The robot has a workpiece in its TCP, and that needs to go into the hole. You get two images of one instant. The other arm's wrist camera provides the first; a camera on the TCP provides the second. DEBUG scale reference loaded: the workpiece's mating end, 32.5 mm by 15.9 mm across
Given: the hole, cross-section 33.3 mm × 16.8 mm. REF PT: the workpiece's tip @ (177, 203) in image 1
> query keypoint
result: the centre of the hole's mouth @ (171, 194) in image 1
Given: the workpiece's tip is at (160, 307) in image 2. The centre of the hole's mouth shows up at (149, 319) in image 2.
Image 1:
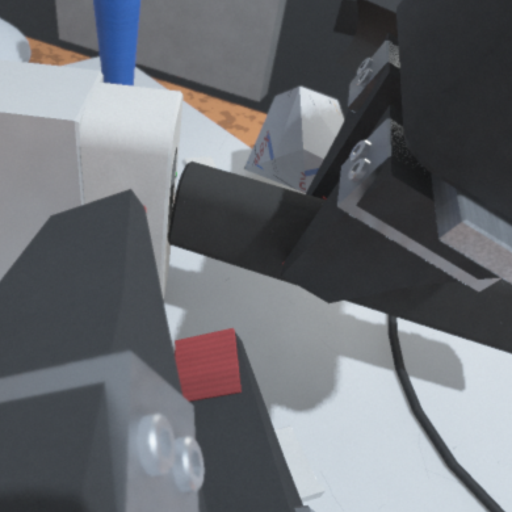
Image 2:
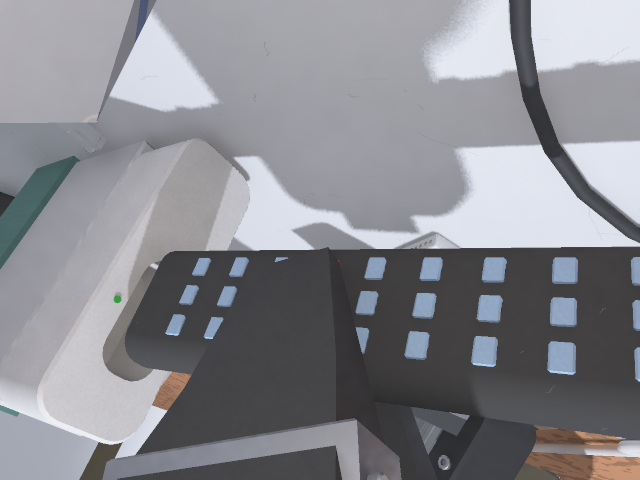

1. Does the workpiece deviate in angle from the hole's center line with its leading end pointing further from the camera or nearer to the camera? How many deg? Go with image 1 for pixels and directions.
5.1° further
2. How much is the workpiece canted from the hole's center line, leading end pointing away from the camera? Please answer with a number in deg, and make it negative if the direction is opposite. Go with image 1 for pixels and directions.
+5.1
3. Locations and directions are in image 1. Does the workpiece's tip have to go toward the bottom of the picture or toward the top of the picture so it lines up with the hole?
up
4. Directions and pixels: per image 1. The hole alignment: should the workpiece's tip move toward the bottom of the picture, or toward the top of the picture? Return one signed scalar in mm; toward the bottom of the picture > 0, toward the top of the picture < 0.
-3.0
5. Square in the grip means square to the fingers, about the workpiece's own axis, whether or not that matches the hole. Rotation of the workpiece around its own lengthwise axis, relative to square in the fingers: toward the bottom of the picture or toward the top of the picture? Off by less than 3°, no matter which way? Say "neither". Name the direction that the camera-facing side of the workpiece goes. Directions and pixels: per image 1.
neither
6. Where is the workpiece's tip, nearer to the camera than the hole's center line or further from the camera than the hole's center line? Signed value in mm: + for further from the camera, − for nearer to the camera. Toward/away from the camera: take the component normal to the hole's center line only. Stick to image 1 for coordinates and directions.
+2.3
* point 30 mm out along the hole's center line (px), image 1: (260, 205)
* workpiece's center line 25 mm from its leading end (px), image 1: (247, 225)
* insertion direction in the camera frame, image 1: [-0.99, -0.13, 0.07]
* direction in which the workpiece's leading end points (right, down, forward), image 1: [-0.94, -0.30, 0.14]
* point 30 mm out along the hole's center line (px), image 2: (219, 324)
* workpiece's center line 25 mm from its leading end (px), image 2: (232, 312)
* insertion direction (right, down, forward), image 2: [-0.76, 0.05, 0.65]
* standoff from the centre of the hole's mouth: 2.1 mm
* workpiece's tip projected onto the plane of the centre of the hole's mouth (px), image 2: (156, 307)
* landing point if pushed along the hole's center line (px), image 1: (171, 202)
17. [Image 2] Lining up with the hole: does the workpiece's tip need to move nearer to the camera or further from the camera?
nearer
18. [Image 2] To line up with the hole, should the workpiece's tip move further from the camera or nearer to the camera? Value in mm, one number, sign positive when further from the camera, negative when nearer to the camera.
-1.6
